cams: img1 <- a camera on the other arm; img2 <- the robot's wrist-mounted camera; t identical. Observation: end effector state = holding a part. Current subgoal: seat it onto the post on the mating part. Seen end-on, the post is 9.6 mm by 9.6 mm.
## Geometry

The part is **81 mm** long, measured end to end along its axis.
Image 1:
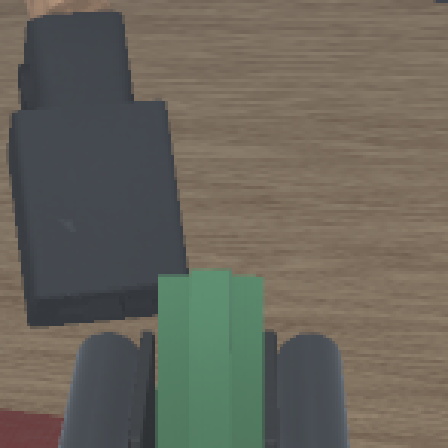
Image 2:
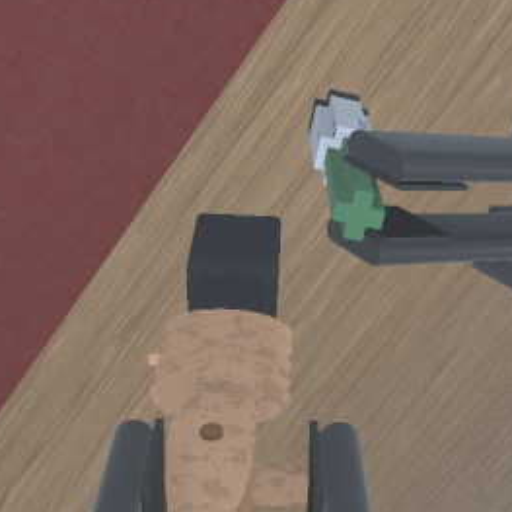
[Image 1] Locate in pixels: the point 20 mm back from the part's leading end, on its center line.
(83, 124)

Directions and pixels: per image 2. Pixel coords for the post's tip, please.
(358, 215)

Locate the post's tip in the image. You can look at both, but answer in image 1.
(211, 280)

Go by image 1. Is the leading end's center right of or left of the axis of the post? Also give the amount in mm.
Left, 10.3 mm

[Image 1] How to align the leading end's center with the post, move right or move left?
Right

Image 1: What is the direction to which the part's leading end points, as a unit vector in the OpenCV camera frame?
[0.14, 0.98, -0.12]

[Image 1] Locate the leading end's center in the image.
(107, 307)

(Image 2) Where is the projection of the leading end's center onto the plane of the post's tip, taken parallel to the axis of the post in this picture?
(238, 250)

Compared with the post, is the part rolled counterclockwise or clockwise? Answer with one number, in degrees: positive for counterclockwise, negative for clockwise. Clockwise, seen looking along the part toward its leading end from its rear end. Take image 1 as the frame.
9.9

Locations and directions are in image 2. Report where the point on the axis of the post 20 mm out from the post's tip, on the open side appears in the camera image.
(366, 249)

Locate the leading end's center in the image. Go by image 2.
(238, 252)

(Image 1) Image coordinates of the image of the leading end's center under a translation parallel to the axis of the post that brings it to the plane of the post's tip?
(106, 319)

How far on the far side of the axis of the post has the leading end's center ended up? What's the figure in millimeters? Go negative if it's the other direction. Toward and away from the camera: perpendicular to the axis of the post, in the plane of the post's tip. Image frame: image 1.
21.7

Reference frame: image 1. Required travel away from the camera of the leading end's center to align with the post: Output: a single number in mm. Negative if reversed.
-21.7

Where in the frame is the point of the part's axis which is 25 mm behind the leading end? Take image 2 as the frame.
(230, 317)

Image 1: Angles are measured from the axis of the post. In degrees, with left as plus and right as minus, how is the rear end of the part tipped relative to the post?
+8.0°

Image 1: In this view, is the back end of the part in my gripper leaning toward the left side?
Yes

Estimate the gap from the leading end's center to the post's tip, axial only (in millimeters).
1.4 mm

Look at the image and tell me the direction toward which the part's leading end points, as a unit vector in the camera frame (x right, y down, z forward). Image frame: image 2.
[0.04, -0.60, 0.80]

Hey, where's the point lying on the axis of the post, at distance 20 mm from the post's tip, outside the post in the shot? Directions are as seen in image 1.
(213, 72)

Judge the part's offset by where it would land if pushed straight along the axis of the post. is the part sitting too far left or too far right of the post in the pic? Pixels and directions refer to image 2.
too far left
